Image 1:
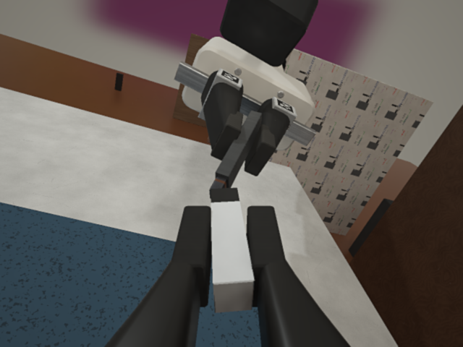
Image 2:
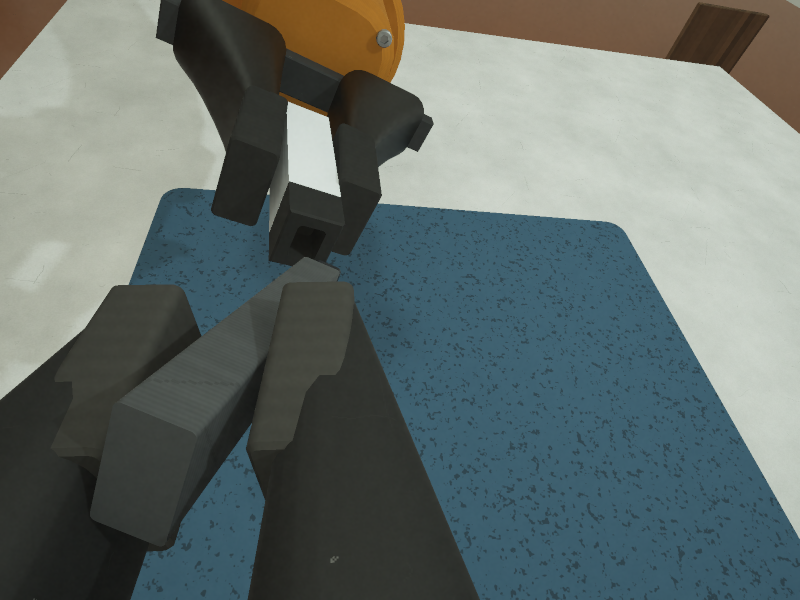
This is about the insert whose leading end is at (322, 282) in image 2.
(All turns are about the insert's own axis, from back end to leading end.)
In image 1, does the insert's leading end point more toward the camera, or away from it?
toward

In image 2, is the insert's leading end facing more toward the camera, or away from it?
away

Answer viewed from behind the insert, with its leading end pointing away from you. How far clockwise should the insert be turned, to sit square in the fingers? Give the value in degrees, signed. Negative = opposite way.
-23

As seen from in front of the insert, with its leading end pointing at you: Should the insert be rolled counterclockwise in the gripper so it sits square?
no
